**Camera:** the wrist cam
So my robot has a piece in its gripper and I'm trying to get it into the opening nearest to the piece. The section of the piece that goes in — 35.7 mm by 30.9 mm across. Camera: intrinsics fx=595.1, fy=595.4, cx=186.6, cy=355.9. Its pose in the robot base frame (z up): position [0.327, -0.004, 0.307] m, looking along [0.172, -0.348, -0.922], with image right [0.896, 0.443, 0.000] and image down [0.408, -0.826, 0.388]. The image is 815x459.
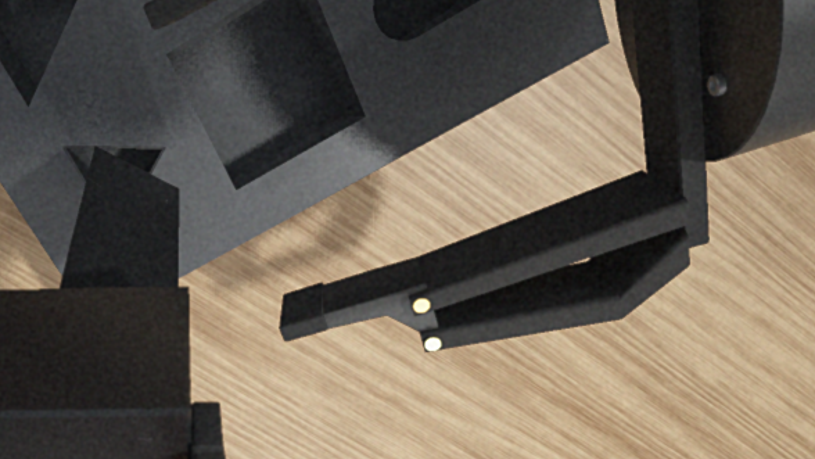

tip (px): (126, 189)
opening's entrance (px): (114, 177)
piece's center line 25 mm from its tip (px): (122, 222)
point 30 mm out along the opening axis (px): (105, 186)
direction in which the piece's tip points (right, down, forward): [-0.01, -0.68, 0.73]
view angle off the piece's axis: 28 deg
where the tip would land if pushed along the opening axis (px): (130, 184)
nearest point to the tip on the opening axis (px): (110, 182)
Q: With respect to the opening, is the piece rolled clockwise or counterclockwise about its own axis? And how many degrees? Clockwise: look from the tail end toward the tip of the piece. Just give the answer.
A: 28 deg clockwise
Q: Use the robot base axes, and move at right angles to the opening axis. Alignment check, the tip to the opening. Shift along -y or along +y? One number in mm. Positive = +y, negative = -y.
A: 0
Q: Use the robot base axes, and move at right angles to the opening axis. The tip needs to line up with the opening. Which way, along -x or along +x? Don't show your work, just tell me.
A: -x
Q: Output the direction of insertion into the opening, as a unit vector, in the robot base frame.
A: [0.00, 0.00, -1.00]
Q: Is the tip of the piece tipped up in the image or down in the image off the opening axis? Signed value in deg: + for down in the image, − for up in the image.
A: -20
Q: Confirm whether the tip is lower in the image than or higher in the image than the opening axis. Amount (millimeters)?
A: 3 mm lower
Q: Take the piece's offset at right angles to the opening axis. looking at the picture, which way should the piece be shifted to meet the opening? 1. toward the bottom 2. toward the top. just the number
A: 2
